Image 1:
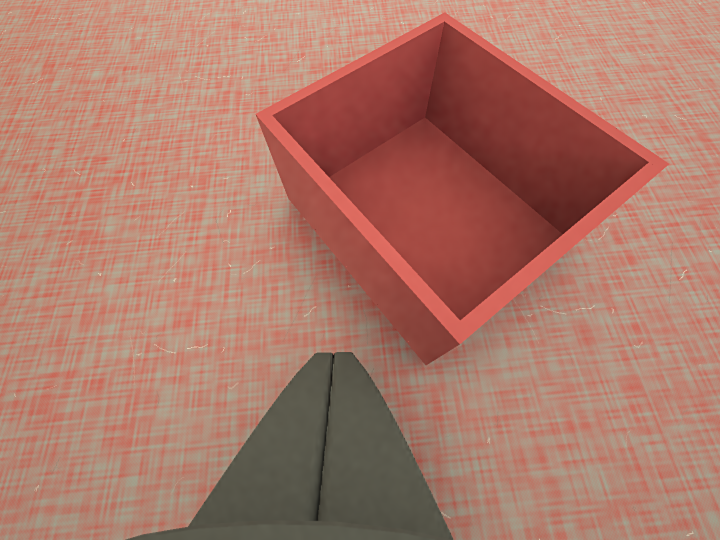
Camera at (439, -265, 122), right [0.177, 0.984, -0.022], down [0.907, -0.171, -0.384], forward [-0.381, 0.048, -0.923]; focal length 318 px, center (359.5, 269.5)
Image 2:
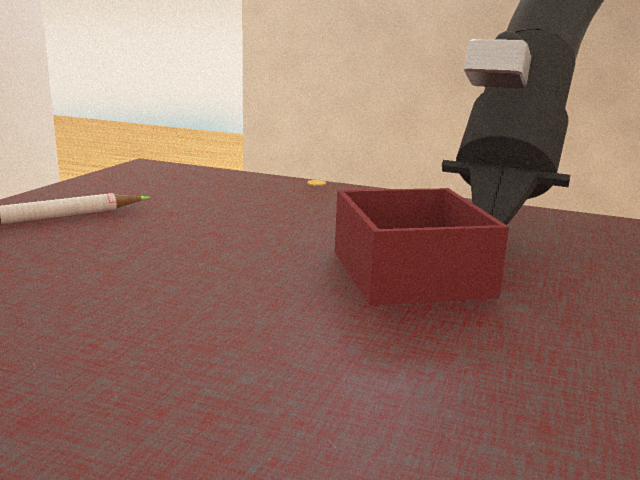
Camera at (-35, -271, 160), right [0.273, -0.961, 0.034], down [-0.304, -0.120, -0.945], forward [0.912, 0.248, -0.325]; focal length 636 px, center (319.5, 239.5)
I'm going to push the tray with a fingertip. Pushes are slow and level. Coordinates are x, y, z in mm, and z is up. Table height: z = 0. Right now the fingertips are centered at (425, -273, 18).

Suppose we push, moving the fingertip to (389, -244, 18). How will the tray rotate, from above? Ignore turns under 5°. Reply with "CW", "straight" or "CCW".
straight

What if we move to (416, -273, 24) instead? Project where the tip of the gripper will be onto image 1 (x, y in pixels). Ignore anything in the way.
(328, 329)

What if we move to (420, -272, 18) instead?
(336, 344)

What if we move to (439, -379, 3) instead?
(27, 467)

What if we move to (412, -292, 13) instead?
(275, 334)

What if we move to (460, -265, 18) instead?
(380, 482)

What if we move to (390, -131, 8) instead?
(665, 211)

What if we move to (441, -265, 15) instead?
(369, 409)
